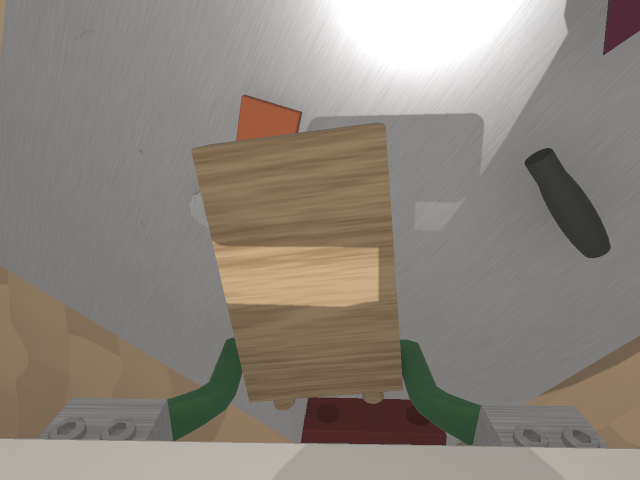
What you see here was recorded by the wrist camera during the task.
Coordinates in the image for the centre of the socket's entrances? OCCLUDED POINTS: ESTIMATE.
[372, 414]

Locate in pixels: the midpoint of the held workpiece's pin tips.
[328, 400]

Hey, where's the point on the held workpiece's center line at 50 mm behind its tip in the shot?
[302, 220]

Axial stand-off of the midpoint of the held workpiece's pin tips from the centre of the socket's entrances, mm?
3 mm

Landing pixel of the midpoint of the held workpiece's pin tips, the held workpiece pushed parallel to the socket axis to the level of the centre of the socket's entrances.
[329, 411]

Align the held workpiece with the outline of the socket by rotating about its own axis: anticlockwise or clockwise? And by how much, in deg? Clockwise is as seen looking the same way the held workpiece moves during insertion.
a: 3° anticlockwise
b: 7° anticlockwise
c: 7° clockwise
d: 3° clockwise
d

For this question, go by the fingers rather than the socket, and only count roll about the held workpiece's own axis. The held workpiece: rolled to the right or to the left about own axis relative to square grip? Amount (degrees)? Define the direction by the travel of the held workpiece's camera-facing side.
Left, 2°

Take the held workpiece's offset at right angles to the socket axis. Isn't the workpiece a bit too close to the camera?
No

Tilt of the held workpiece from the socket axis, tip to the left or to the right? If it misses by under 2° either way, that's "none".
Right
